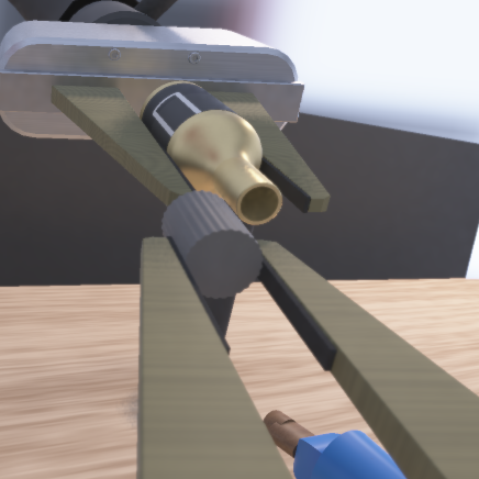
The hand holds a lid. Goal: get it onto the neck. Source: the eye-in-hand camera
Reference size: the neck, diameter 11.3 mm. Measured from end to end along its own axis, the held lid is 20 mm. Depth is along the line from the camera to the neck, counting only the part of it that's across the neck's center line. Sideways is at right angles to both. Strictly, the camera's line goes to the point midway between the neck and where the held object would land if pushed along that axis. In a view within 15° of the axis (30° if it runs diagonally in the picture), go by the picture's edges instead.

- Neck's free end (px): [259, 204]
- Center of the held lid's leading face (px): [195, 222]
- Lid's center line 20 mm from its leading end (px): [222, 264]
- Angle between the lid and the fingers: 0.0°
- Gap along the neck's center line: 0.2 mm
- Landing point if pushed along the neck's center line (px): [195, 221]
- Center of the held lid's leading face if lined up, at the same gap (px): [259, 204]
